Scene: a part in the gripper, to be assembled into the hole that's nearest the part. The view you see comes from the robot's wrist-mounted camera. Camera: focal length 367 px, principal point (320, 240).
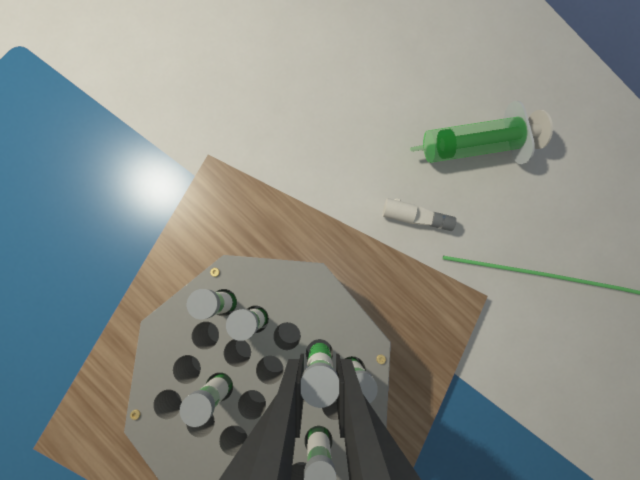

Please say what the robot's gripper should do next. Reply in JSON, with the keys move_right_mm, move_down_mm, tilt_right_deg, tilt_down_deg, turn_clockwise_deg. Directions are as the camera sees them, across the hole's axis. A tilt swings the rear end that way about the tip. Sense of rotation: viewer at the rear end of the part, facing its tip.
{"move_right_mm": -0.2, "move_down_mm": 0.7, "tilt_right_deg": 1, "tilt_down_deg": 0, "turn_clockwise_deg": 0}
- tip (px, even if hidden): (320, 353)
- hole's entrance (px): (319, 353)
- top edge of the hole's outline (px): (319, 339)
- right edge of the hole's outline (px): (333, 353)
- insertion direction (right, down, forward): [-0.02, 0.15, 0.99]
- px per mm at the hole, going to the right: 1.9
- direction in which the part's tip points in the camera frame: [0.00, 0.15, 0.99]
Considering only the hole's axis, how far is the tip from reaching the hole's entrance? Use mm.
Unclear from nearly end-on: probably 0 to 20 mm. A side view would help.
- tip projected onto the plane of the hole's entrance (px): (319, 351)
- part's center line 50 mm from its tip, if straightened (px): (322, 373)
